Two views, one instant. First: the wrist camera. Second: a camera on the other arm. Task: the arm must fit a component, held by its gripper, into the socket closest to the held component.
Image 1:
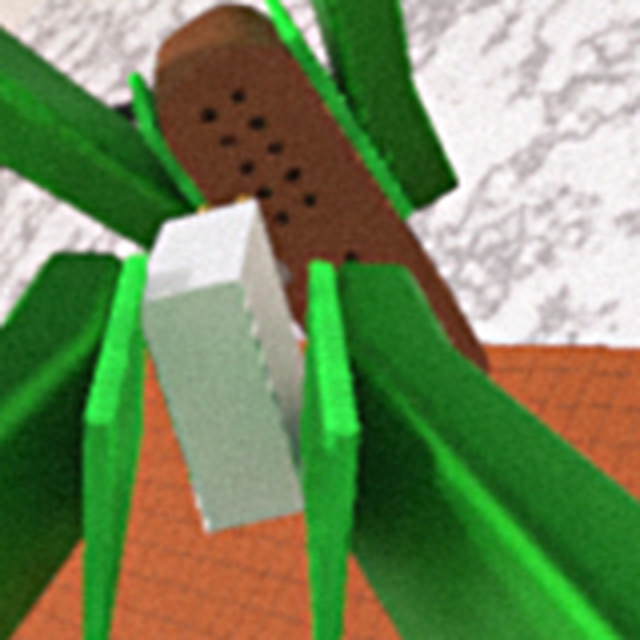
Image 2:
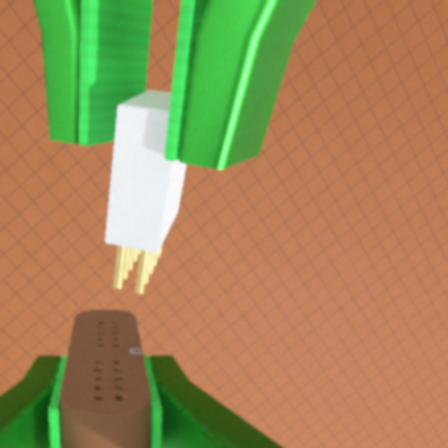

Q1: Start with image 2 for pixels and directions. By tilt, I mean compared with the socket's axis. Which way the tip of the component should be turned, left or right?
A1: It should be turned to the right.
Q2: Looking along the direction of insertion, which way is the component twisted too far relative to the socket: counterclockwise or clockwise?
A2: clockwise
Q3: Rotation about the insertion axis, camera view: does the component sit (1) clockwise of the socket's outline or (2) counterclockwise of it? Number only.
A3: 1
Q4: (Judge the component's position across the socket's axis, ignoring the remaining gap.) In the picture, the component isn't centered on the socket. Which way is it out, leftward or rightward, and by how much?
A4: Rightward, 7.0 mm
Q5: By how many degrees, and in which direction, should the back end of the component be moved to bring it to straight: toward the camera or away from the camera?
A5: 14°, away from the camera
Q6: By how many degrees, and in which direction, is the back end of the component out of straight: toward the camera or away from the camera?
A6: 14°, toward the camera
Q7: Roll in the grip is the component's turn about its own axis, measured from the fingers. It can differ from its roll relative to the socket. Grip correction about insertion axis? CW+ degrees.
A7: +19°
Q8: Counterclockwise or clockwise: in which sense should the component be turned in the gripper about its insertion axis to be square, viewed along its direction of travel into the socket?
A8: Clockwise
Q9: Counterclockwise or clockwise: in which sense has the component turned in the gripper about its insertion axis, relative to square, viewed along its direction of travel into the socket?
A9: Counterclockwise
